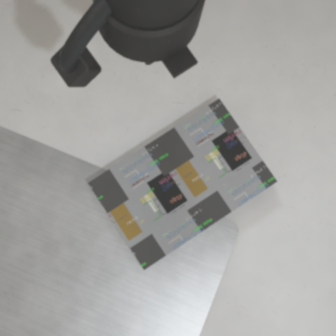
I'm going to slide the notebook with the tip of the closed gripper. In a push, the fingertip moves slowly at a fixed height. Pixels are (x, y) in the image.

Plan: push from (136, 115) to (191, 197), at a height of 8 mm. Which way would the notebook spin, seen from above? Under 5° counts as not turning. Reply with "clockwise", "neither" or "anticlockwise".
neither
